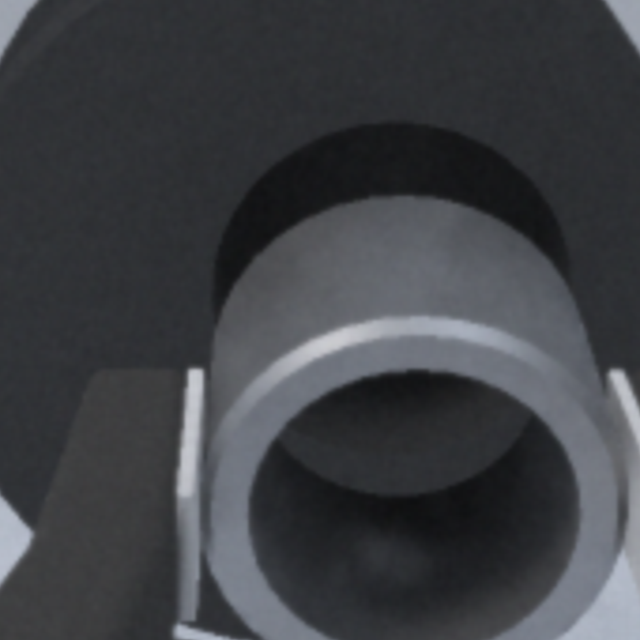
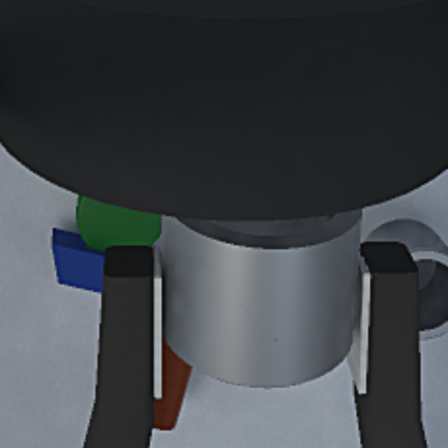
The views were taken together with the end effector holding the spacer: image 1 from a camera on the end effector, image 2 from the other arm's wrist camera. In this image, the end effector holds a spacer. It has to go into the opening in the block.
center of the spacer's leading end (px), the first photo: [398, 370]
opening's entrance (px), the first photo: [391, 293]
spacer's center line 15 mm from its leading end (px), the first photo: [406, 449]
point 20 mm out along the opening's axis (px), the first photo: [404, 379]
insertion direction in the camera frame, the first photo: [0.00, -0.35, 0.94]
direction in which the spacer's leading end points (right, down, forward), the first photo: [0.02, -0.39, 0.92]
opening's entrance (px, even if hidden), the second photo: [265, 116]
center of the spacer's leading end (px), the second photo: [261, 194]
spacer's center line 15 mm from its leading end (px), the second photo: [258, 271]
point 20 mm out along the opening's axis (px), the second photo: [263, 224]
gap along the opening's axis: 15.1 mm
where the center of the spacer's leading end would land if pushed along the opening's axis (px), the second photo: [263, 113]
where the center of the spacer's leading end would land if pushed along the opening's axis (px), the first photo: [389, 306]

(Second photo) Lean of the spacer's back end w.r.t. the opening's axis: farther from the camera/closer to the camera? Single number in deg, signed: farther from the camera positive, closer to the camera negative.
+2

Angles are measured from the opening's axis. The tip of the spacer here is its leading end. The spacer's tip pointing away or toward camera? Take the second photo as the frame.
toward

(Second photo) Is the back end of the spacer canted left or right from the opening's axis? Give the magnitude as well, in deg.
1 degree left

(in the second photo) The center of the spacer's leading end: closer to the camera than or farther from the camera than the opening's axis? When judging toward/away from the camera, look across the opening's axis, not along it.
farther

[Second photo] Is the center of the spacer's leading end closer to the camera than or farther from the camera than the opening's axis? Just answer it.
farther

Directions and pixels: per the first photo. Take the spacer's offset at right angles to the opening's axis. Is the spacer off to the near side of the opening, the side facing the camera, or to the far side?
far

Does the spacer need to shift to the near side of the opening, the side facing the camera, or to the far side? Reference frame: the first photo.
near
